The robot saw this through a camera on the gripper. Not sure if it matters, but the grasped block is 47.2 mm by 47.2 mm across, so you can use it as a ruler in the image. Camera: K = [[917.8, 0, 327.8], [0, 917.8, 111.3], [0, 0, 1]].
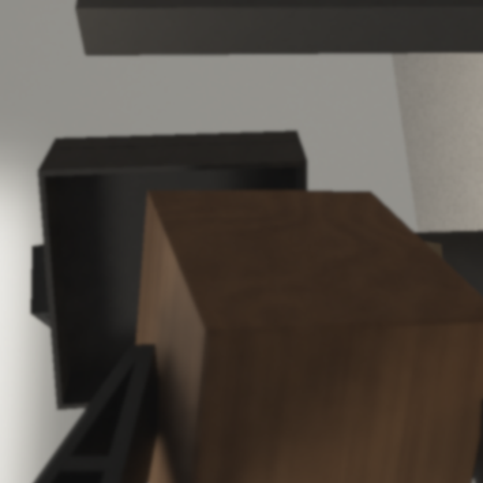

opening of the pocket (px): (179, 288)
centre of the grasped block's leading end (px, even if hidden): (251, 294)
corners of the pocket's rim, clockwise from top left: (44, 176), (302, 166), (302, 389), (62, 404)
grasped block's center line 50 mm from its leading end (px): (326, 432)
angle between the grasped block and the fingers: 20.9 deg
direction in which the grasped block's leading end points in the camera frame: [-0.32, -0.26, 0.91]
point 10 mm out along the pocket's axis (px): (178, 309)
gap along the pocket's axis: 5 mm
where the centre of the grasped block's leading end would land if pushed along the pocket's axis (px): (250, 284)

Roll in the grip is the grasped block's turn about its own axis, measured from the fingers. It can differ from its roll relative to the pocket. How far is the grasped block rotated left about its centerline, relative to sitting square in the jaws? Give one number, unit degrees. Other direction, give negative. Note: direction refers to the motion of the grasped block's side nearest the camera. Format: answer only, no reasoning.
-6.9

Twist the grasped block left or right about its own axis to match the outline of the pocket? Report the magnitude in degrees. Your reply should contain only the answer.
left, 6.6 deg

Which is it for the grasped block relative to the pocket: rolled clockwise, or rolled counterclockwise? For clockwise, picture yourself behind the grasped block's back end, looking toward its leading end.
clockwise

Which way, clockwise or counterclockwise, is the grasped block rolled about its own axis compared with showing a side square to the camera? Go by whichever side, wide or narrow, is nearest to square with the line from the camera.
clockwise

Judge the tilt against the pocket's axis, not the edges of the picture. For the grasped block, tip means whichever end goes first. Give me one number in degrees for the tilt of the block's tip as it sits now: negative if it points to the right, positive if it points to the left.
+11.3°

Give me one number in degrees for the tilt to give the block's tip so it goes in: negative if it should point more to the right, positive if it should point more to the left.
-11.3°

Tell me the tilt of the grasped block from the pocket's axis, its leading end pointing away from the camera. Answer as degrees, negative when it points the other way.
-0.9

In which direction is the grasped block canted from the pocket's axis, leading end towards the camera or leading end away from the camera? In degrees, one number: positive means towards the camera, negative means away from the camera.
0.9
